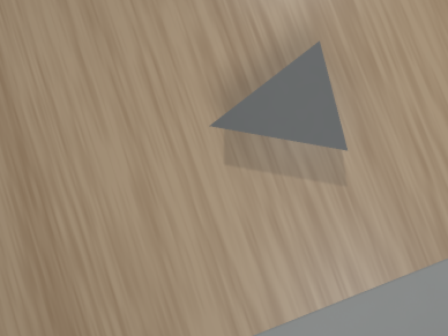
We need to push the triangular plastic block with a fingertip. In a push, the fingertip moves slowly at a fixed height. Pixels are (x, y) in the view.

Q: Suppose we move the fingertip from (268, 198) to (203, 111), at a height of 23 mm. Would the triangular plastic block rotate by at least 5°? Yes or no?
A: Yes
